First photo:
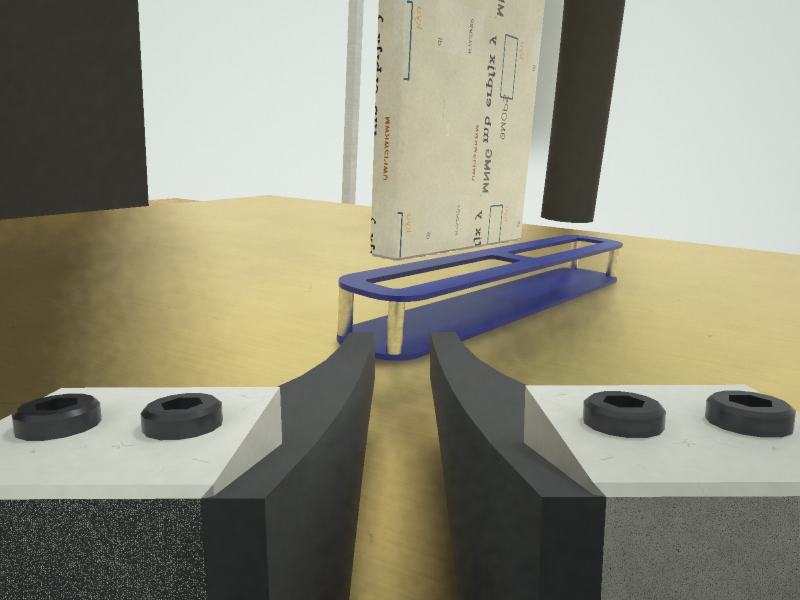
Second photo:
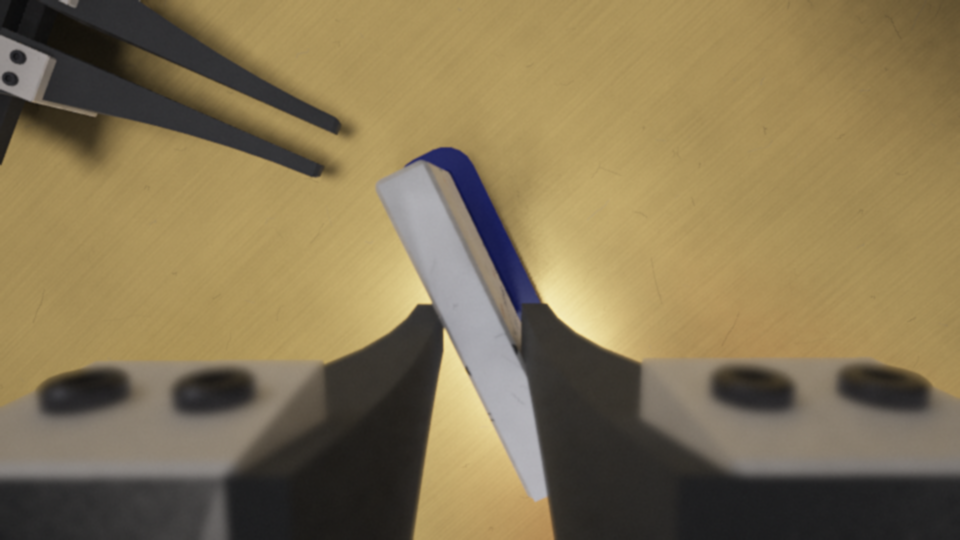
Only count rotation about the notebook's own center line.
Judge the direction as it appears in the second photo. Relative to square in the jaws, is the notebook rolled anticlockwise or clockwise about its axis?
anticlockwise
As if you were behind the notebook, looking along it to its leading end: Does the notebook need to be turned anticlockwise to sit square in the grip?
no
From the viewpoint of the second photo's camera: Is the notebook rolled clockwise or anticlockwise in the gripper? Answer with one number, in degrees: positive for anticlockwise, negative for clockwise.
25
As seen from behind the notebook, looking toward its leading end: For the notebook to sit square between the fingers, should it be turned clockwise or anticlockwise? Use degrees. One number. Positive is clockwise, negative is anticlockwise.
25
